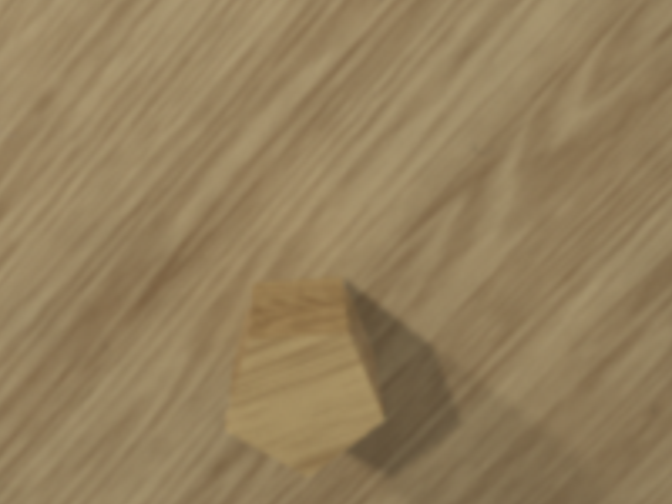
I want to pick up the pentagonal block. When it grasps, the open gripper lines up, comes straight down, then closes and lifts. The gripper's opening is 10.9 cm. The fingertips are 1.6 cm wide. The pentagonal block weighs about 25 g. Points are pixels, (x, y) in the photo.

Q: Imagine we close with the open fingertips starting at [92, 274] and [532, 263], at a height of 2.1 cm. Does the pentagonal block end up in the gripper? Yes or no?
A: No
